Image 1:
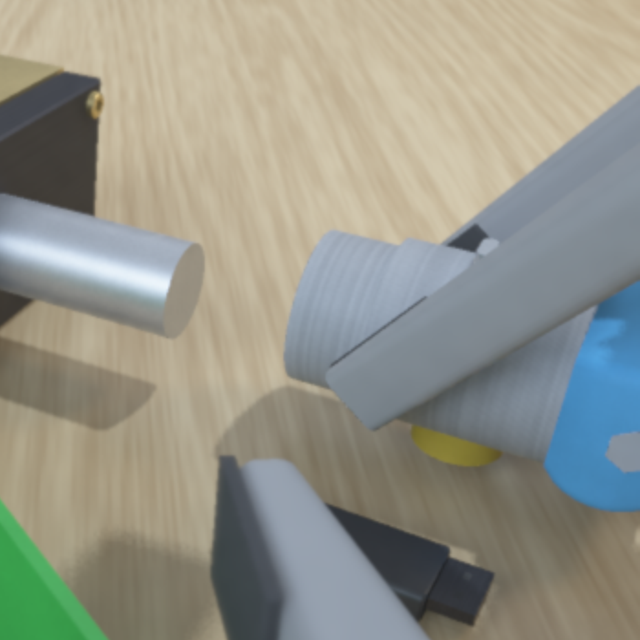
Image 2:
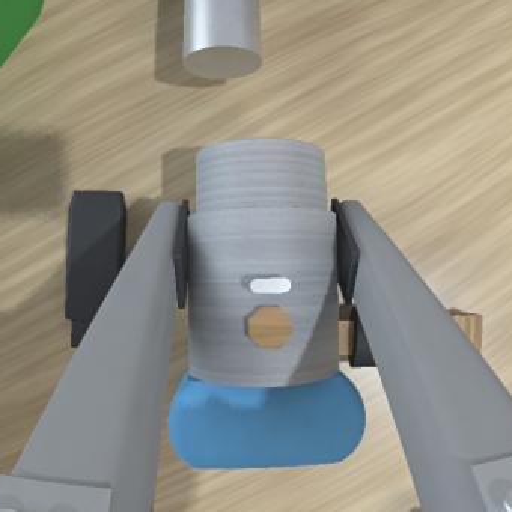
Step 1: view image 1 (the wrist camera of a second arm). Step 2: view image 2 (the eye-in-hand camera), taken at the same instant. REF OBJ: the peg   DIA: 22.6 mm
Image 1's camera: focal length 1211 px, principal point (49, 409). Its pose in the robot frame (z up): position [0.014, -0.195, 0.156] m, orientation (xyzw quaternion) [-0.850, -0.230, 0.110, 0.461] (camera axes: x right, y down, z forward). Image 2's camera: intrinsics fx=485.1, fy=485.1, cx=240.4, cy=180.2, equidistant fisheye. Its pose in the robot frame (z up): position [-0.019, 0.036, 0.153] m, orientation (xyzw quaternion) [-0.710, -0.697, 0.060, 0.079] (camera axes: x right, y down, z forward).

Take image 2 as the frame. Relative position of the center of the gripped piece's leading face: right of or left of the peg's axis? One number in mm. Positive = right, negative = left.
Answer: 9.9
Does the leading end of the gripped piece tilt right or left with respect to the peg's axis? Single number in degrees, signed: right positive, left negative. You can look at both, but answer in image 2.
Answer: 0
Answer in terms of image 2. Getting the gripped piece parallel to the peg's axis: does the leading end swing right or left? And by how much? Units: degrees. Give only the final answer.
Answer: 0°
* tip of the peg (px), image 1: (184, 291)
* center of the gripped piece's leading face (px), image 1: (312, 304)
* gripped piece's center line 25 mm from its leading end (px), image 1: (422, 334)
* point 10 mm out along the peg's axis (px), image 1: (225, 302)
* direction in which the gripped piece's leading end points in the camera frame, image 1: [-0.87, -0.29, 0.41]
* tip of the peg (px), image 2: (222, 63)
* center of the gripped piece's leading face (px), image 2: (260, 155)
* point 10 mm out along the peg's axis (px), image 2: (222, 96)
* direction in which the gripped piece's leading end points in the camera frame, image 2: [-0.01, -0.98, 0.20]
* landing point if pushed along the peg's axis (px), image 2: (257, 63)
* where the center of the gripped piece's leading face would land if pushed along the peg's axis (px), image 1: (201, 275)
